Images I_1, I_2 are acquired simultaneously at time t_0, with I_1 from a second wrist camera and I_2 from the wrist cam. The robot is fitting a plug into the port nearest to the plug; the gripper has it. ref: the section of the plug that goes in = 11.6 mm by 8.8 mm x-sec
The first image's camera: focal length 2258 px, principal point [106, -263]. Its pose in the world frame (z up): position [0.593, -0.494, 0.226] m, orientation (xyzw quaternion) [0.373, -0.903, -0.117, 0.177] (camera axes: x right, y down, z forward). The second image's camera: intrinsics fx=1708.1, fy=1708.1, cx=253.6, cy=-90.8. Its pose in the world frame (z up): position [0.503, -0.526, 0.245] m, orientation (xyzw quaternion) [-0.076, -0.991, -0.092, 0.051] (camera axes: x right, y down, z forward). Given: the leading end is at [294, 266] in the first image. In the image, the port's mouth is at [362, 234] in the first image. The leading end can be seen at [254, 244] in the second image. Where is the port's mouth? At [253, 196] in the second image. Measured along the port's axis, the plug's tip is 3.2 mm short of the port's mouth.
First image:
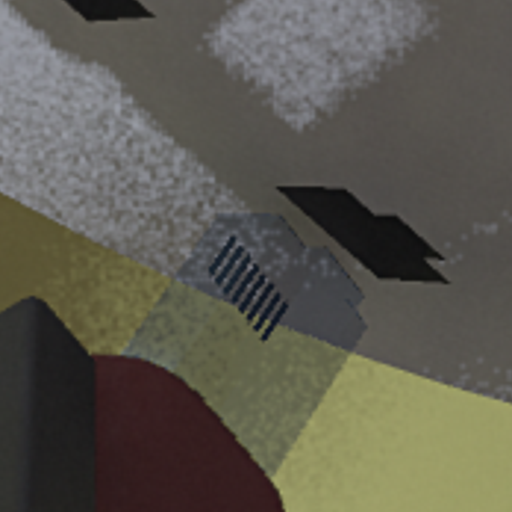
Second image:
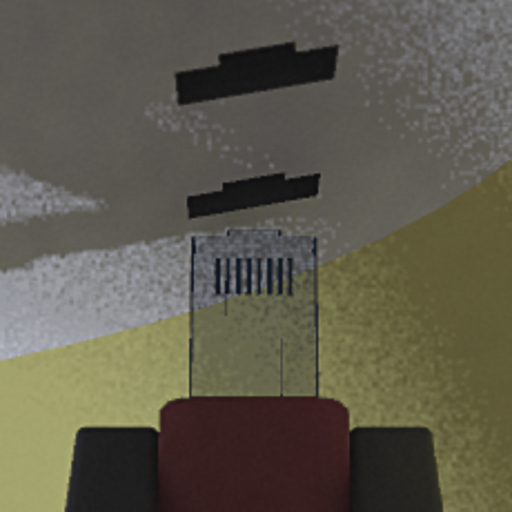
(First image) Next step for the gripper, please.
Tilt the plug's back end 8° right and 7° farther from the camera, pivoting on its leading end. Shift the plug 3.5 mm right and 3.4 mm closer to the camera. Then push it straight in.
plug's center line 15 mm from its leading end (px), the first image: [184, 433]
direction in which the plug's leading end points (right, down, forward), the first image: [0.55, -0.63, 0.54]
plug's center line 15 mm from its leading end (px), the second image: [254, 407]
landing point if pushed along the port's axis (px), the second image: [248, 211]
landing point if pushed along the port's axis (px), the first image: [311, 228]
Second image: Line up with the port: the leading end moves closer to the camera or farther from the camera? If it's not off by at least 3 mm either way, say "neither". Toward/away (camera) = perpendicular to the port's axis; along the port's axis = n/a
closer
